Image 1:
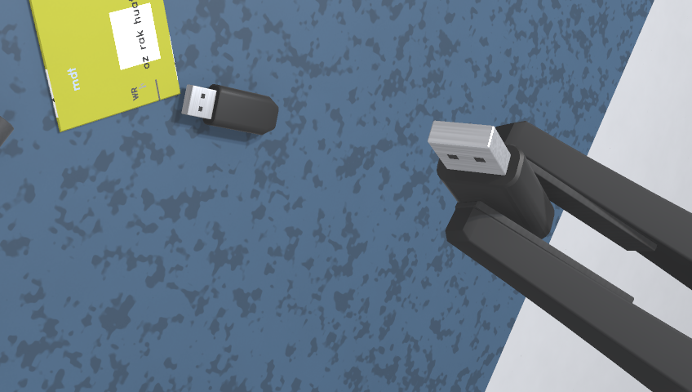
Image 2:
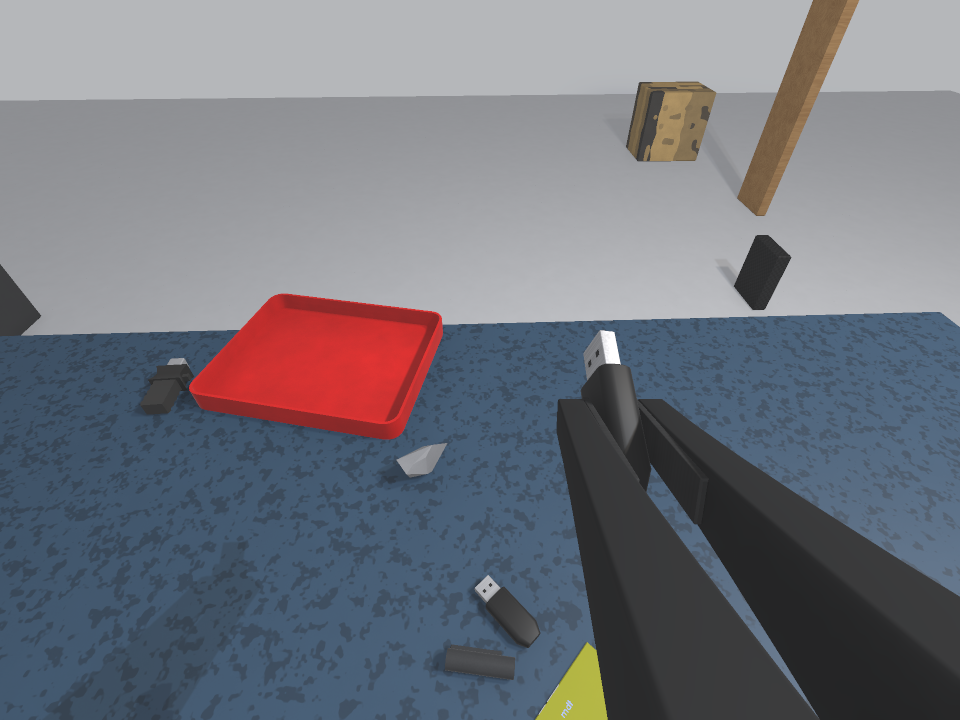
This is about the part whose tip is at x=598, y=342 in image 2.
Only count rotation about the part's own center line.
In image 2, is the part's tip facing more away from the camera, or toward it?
Away
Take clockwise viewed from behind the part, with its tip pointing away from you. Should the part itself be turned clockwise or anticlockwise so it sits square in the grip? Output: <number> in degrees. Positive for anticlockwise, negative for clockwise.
11.3
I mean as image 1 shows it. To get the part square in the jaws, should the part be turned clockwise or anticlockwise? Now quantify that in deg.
11.3 degrees clockwise
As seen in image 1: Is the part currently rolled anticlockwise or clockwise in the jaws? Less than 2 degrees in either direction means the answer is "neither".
Anticlockwise
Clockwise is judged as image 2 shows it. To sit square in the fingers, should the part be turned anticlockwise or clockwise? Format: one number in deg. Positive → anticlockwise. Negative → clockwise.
11.3
